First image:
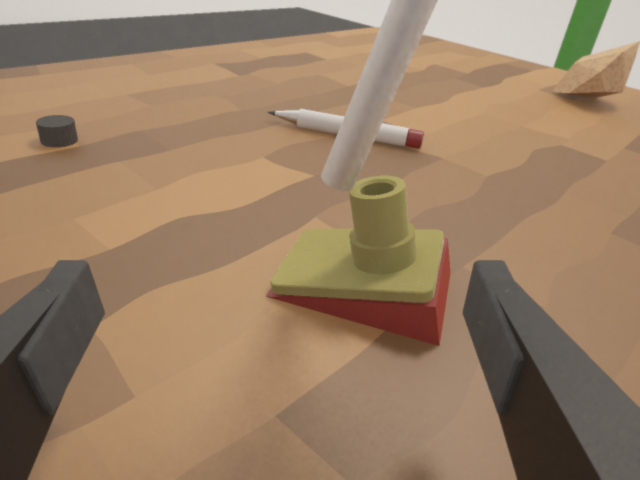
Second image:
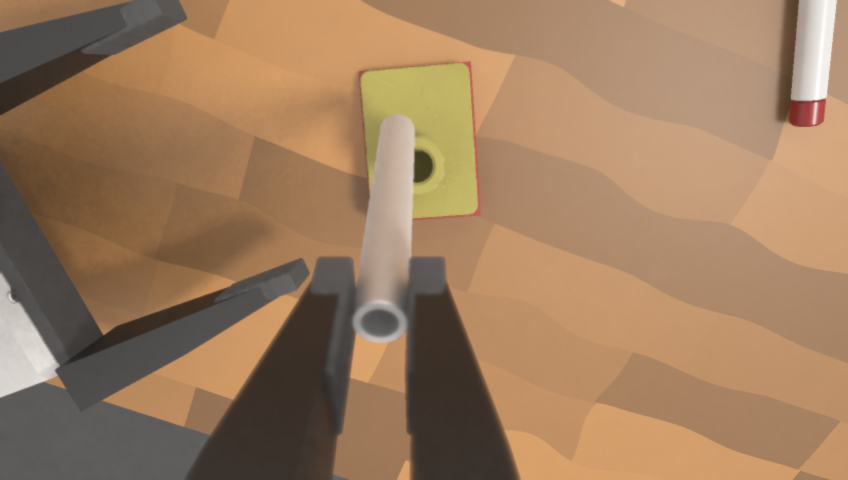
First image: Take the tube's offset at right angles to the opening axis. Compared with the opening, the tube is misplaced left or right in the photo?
Left
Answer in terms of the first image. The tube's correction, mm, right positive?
12.6 mm
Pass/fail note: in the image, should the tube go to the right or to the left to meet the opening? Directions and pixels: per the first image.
To the right
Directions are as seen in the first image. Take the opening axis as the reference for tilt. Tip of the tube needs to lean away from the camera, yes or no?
No
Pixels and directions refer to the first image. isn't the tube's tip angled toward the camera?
no
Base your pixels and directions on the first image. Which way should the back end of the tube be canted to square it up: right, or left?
It should be canted left.
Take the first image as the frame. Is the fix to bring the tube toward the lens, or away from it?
Away from the lens, 1.3 mm.
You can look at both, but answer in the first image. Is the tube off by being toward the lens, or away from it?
Toward the lens, 1.3 mm.
